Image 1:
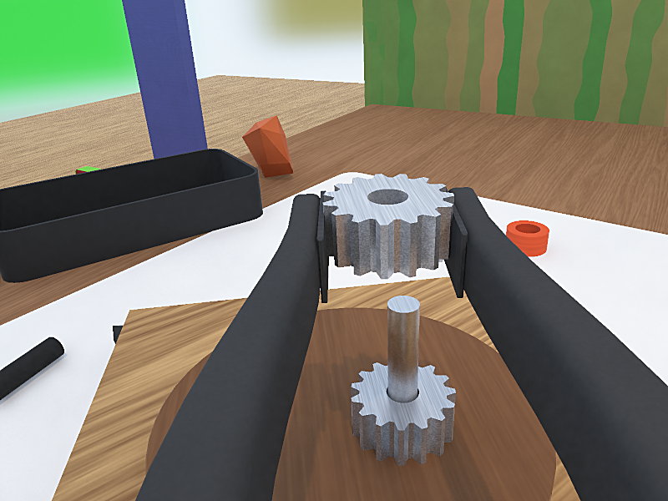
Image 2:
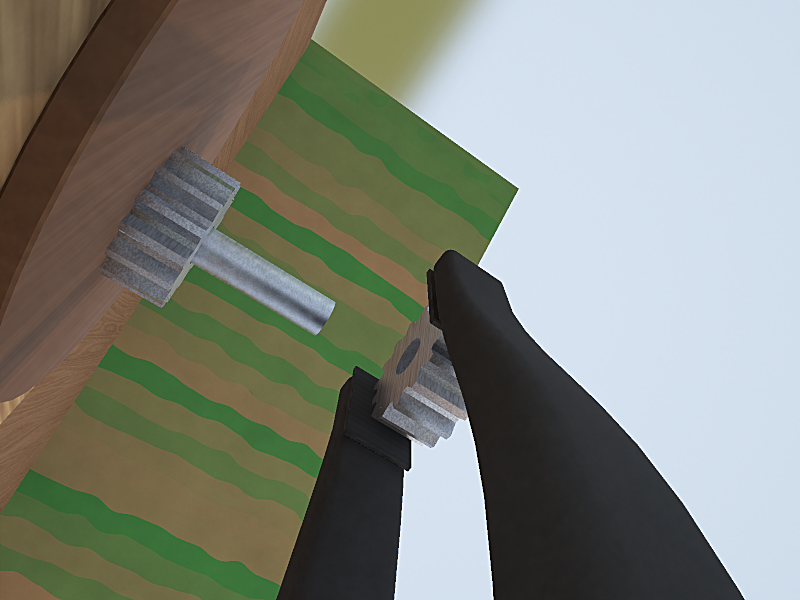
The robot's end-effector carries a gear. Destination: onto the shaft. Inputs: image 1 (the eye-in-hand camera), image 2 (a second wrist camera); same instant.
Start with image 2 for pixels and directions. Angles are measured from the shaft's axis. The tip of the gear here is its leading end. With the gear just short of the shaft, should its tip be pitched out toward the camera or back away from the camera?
Out toward the camera
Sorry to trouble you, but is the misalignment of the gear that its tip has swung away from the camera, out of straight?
Yes
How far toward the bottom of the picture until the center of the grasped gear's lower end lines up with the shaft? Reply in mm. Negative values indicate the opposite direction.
2.4
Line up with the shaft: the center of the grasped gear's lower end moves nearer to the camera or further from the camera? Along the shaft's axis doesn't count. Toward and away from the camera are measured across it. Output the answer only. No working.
Further
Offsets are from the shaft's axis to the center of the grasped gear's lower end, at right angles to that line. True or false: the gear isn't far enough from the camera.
True
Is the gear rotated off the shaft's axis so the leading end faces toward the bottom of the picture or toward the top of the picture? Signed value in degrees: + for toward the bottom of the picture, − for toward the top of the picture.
-1
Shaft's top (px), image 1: (403, 304)
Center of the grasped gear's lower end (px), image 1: (387, 246)
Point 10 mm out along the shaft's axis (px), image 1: (403, 270)
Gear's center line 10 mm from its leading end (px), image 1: (387, 209)
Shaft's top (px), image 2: (324, 318)
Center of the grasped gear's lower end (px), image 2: (408, 356)
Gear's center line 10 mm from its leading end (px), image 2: (445, 379)
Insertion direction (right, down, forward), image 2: [-0.82, -0.52, -0.25]
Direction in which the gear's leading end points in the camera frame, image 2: [-0.82, -0.53, -0.22]
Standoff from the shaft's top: 19.1 mm
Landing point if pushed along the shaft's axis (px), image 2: (333, 311)
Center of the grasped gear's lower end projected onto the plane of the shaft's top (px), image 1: (388, 312)
